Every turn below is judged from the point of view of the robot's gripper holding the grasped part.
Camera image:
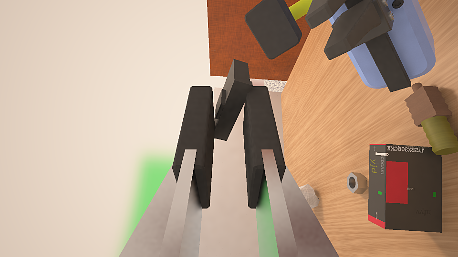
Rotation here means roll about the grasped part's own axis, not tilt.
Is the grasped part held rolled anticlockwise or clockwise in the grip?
clockwise
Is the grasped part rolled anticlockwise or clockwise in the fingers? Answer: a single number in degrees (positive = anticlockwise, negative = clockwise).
-18
